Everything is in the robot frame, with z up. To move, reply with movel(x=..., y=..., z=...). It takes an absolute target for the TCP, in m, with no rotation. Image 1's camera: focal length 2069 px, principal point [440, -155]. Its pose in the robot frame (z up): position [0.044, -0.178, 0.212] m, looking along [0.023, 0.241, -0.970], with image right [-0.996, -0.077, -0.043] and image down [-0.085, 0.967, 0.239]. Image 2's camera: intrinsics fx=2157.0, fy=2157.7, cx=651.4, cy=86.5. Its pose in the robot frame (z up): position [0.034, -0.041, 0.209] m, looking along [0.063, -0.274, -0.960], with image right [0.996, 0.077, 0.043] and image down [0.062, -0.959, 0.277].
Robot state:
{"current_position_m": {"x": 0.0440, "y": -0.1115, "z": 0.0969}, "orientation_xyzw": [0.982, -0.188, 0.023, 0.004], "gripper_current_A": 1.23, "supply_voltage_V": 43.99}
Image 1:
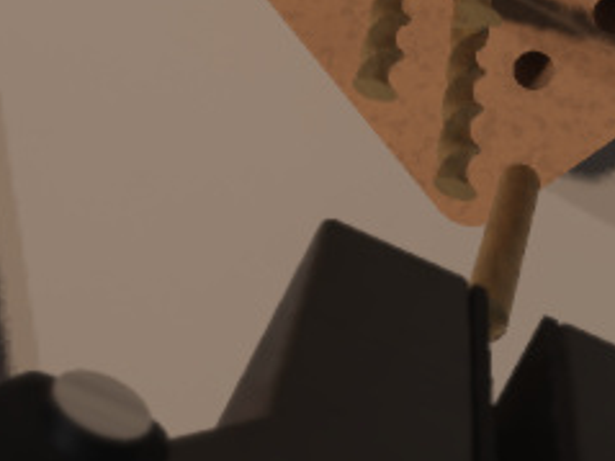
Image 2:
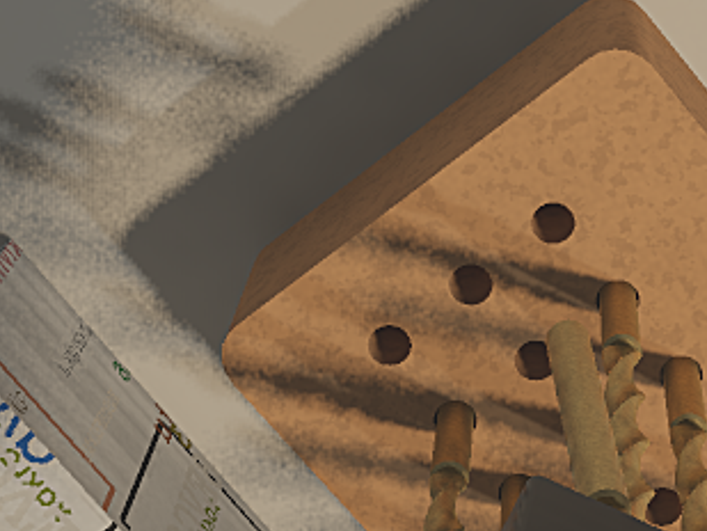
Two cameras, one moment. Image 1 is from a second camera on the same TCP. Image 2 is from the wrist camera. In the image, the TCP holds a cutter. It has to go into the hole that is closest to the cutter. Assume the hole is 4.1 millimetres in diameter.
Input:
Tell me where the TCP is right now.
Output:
{"x": 0.0440, "y": -0.1115, "z": 0.0969}
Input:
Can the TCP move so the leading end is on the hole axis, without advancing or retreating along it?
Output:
movel(x=0.0428, y=-0.1116, z=0.0969)
